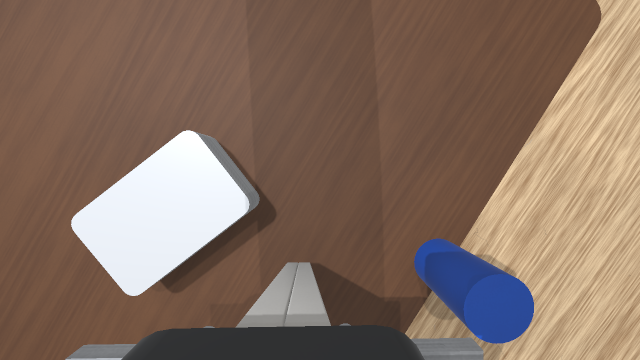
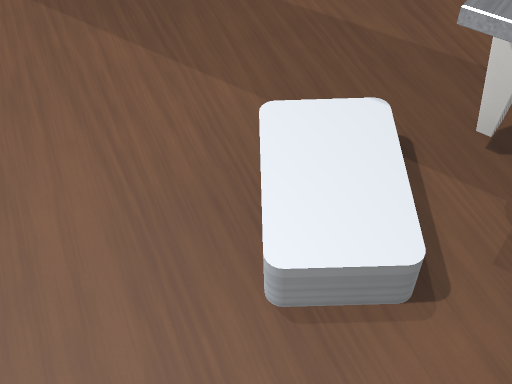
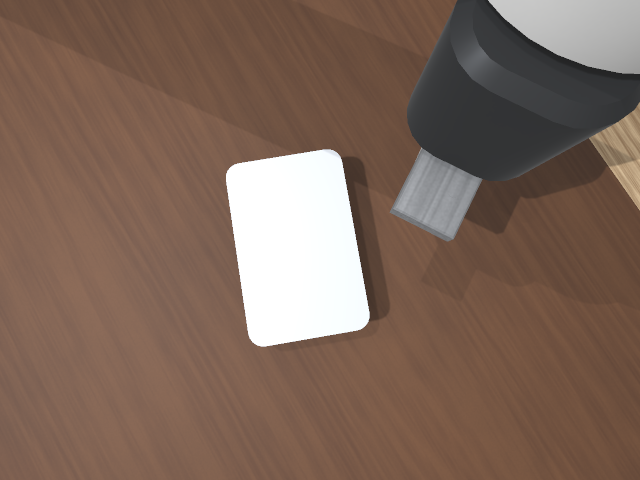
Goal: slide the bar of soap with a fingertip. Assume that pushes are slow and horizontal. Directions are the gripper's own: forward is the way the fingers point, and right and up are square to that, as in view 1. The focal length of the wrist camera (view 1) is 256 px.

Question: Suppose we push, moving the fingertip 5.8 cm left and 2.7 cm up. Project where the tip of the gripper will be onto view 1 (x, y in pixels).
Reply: [190, 220]

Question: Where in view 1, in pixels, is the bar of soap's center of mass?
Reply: [173, 210]

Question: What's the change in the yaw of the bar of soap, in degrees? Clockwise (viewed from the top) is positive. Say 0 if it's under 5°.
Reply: 0
